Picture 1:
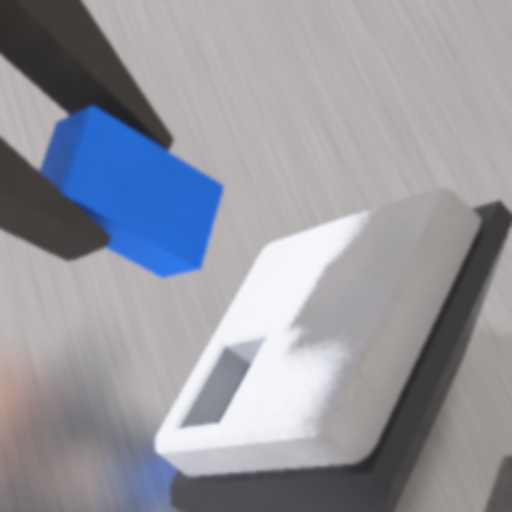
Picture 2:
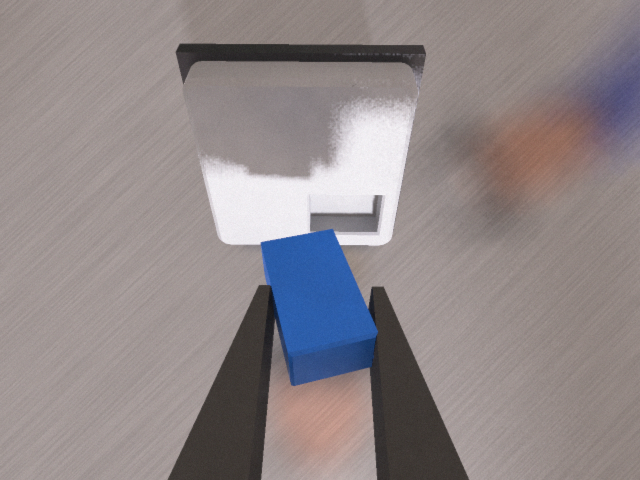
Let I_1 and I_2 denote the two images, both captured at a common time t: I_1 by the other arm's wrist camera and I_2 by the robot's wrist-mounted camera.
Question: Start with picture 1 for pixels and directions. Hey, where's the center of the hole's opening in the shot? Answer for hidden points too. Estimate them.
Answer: (221, 380)

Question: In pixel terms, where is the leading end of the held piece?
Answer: (195, 233)

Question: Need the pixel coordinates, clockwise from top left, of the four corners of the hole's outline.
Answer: (222, 343), (267, 332), (219, 421), (175, 427)

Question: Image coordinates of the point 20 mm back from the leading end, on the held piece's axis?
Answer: (125, 193)

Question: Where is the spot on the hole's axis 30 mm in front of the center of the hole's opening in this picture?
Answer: (130, 303)

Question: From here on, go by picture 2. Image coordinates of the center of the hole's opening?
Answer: (344, 215)

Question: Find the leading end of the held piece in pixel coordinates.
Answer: (297, 251)

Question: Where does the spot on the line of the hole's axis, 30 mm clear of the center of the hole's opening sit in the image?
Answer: (347, 281)

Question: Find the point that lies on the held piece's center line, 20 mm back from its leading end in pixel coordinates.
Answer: (314, 303)

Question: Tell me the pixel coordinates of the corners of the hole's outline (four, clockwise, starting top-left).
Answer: (309, 196), (382, 196), (377, 233), (310, 233)

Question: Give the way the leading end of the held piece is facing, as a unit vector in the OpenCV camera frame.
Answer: [-0.26, -0.66, 0.71]

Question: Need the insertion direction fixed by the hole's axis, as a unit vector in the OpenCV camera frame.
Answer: [0.01, -0.74, 0.67]

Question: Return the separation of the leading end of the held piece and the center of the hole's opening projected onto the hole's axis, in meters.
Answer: 0.0316

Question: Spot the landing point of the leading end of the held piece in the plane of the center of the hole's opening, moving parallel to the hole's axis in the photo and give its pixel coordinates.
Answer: (301, 180)

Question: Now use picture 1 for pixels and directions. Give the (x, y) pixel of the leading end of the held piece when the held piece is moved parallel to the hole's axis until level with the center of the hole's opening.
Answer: (290, 319)

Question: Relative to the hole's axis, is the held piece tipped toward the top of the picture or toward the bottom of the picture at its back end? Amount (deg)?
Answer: 11 degrees down

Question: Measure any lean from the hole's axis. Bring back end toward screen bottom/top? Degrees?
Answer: Toward screen top, 11°

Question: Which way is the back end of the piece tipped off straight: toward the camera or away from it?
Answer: The back end is tipped toward the camera.

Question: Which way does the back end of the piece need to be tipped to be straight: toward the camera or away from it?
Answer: The back end needs to be tipped away from the camera.

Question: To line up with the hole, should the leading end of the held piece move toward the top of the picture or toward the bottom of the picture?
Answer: Down

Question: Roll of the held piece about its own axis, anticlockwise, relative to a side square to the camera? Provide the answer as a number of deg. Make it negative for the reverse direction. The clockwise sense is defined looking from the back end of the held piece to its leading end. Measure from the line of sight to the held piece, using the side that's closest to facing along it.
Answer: 26

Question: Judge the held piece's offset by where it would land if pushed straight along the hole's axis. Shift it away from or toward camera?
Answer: Away

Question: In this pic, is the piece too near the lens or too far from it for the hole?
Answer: Too near

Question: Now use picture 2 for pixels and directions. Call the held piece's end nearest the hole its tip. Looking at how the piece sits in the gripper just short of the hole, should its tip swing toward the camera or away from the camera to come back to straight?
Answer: Its tip should swing 5° toward the camera.

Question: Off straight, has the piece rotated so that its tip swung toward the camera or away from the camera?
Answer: Away from the camera
